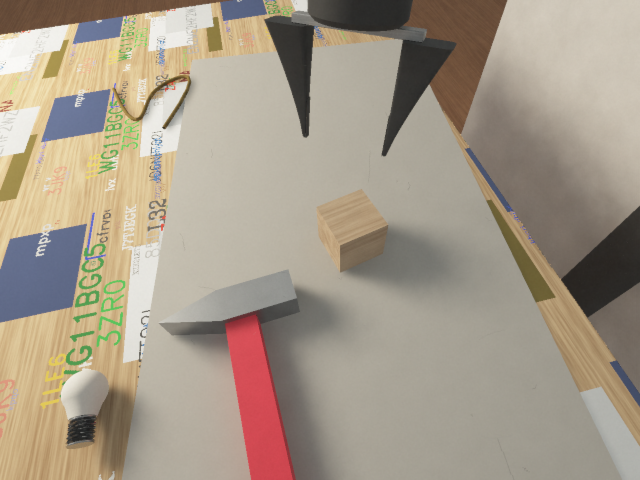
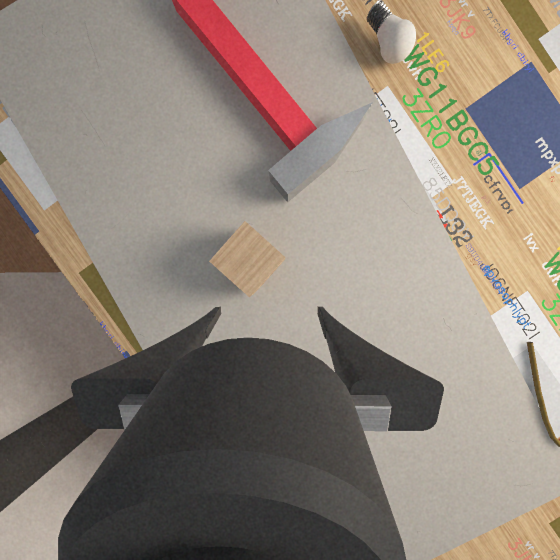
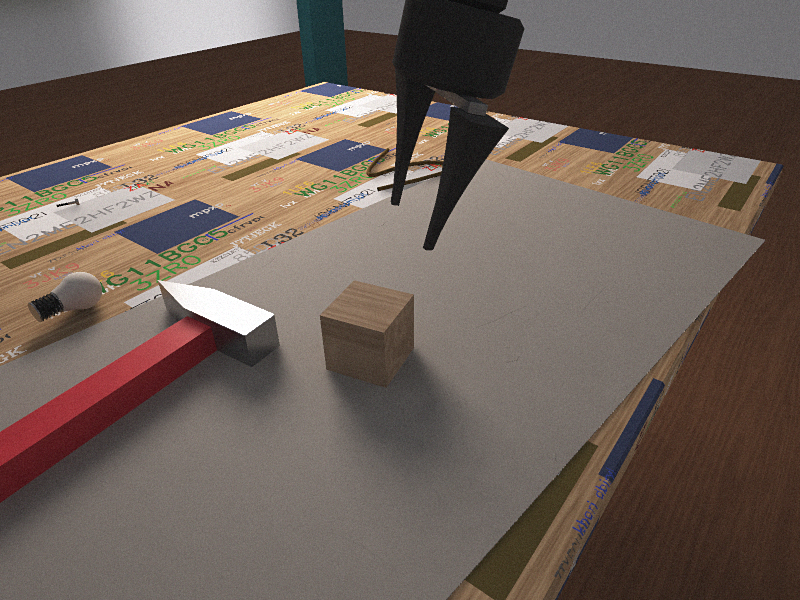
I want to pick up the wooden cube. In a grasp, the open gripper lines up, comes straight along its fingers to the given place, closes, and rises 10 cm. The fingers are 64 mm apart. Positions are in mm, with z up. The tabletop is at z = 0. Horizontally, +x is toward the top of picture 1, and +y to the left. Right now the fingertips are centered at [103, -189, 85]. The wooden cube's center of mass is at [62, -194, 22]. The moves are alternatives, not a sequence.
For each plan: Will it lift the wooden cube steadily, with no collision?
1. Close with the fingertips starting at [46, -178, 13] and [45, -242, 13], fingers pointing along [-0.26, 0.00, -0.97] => No
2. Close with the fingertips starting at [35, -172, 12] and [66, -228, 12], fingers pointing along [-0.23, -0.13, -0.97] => Yes
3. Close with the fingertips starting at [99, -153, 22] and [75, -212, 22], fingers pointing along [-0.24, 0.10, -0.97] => No
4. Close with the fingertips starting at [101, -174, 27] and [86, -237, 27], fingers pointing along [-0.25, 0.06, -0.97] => No
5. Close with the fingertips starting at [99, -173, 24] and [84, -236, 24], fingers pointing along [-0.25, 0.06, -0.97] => No
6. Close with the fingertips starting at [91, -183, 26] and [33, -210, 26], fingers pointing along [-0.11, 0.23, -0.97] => Yes
